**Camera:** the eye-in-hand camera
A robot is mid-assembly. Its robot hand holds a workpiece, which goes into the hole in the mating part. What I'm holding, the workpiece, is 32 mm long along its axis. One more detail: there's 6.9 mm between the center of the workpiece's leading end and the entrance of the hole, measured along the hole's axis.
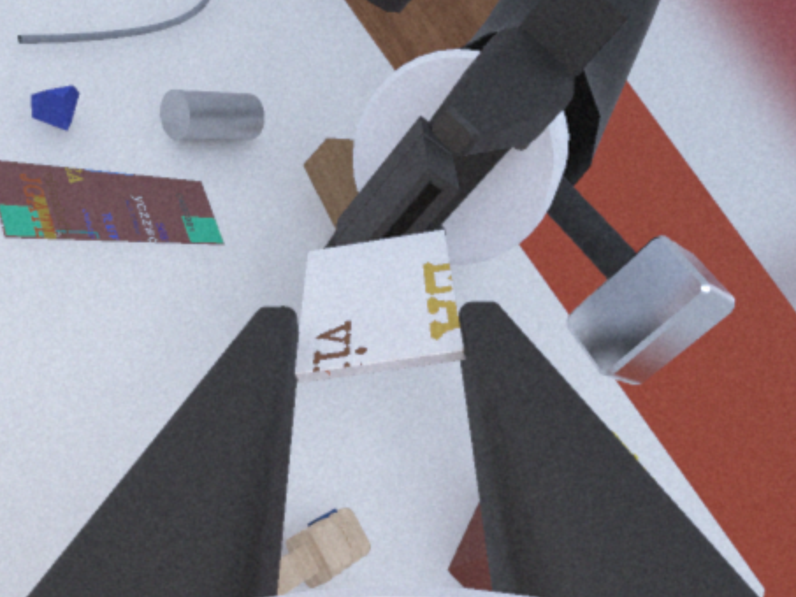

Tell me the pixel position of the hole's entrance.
(393, 237)
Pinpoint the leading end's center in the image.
(376, 245)
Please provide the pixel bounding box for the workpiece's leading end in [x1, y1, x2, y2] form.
[308, 229, 445, 260]
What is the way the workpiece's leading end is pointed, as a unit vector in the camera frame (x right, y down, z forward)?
[-0.01, -0.64, 0.77]
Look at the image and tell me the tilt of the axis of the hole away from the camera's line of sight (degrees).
32°
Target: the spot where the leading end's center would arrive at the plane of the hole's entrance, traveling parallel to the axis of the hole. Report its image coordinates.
(375, 225)
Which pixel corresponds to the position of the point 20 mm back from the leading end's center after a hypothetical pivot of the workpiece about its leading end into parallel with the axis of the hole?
(378, 315)
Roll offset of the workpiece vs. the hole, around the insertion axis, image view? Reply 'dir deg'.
cw 43
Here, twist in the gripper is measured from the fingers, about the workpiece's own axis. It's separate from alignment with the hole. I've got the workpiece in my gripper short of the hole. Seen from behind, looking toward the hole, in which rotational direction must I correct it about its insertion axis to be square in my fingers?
Clockwise
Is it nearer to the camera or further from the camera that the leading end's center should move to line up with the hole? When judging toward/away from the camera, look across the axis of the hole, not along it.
further
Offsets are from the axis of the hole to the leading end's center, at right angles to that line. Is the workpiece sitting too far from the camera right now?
No
